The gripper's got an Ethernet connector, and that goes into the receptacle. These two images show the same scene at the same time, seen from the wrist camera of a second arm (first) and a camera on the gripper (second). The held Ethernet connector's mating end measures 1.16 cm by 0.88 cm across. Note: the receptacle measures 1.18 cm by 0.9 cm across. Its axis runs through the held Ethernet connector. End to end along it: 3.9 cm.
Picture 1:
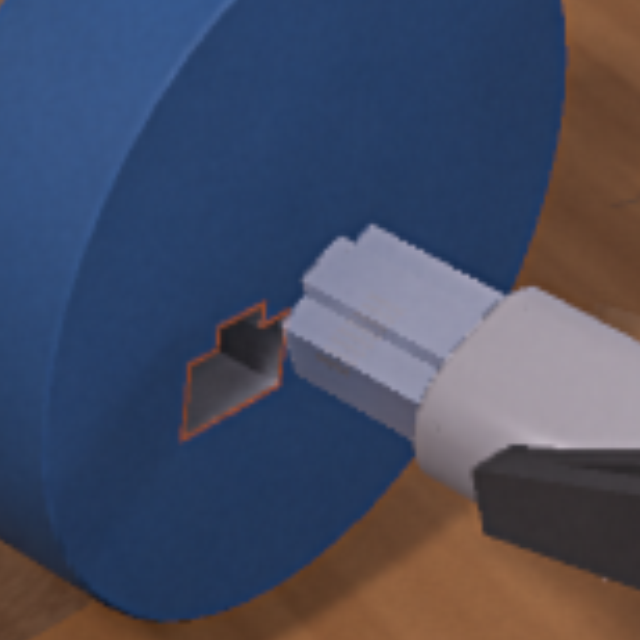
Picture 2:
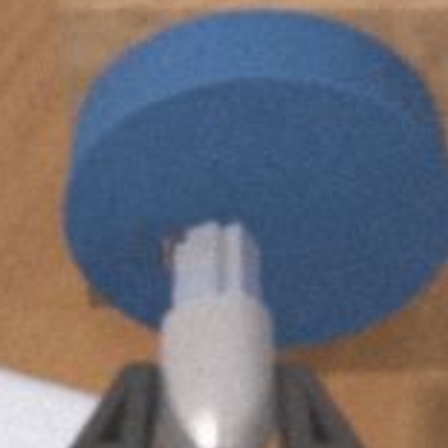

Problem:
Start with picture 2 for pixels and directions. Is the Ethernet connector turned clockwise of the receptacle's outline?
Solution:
No.
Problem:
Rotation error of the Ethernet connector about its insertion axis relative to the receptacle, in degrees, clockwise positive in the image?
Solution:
-27.1
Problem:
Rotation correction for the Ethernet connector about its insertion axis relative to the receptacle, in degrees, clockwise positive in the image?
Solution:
+27.1
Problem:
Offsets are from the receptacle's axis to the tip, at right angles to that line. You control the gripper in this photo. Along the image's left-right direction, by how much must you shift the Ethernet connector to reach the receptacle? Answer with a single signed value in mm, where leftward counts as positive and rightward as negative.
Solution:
+2.6 mm
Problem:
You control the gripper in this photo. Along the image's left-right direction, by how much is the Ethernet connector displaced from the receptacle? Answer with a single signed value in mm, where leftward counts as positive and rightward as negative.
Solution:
-2.6 mm
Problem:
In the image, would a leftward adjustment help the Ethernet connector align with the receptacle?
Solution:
Yes
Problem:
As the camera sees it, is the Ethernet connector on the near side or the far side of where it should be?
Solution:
the near side
